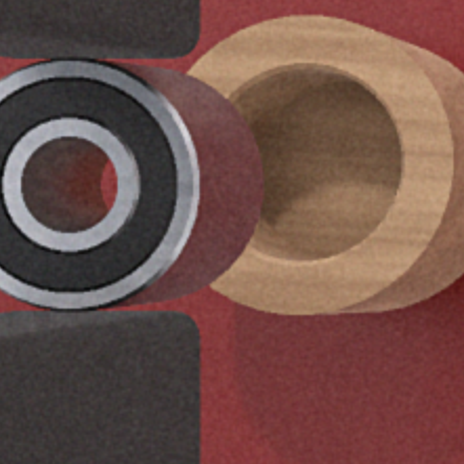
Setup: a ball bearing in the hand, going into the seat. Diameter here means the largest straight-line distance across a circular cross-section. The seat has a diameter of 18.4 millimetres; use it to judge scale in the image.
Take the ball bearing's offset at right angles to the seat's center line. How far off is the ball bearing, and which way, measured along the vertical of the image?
3.5 mm toward the bottom

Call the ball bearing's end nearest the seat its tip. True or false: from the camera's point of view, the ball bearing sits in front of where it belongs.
True

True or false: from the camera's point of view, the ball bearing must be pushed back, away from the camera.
True

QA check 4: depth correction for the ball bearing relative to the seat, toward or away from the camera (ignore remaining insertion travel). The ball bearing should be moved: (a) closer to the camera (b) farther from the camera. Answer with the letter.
b

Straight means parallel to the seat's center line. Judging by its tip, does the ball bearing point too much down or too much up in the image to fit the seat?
up

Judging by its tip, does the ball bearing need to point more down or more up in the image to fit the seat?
down

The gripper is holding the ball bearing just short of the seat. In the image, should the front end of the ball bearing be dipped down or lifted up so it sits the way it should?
down
